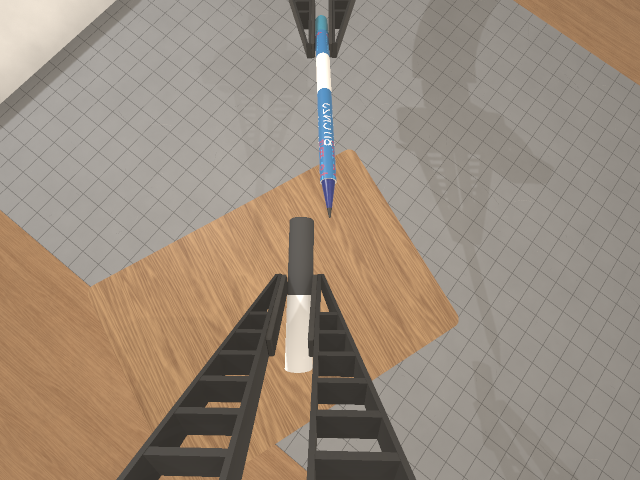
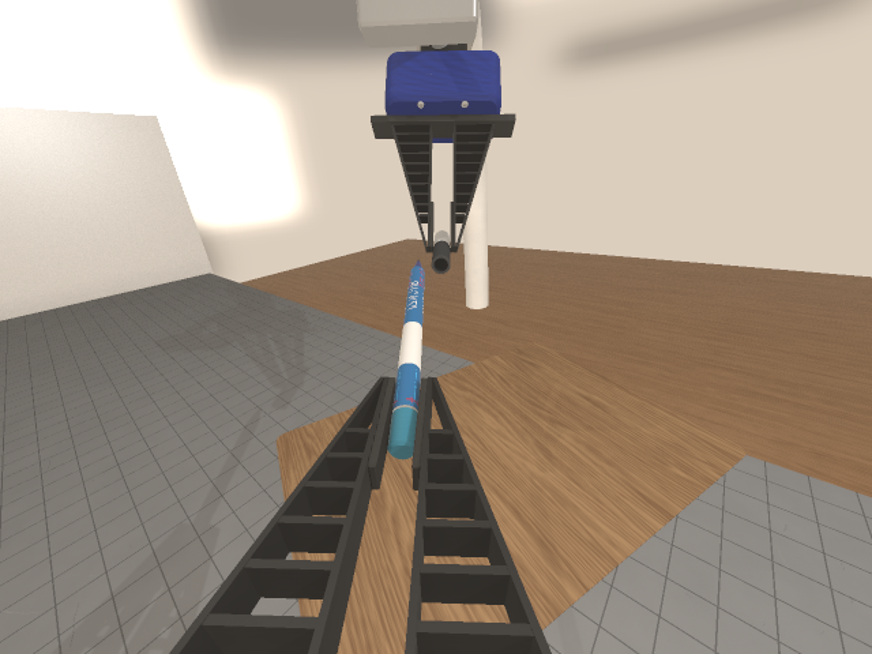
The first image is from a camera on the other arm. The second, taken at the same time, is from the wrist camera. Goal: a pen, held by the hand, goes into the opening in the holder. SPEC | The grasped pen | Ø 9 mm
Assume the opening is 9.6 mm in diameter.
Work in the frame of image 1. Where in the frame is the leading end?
(329, 217)
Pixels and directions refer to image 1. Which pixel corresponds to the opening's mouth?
(301, 220)
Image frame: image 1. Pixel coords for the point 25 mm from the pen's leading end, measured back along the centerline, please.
(327, 175)
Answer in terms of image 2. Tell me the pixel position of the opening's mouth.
(440, 265)
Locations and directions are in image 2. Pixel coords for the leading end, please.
(418, 259)
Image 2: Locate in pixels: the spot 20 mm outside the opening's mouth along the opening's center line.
(440, 275)
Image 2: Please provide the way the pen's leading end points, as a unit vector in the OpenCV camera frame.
[-0.01, -0.56, 0.83]
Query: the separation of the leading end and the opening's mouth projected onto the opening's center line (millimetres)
0 mm
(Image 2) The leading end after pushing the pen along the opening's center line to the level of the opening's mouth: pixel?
(418, 259)
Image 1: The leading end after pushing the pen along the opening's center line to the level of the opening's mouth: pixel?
(329, 218)
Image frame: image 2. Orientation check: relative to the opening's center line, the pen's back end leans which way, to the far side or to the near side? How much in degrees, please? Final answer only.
far side, 4.7°
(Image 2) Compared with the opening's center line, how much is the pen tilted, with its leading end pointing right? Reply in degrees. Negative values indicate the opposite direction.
-2.9
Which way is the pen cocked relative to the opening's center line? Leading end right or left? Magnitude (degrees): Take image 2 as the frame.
left, 2.9°
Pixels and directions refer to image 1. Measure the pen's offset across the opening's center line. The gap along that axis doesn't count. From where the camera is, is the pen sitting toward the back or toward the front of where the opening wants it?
front
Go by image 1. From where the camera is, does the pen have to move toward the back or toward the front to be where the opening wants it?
back
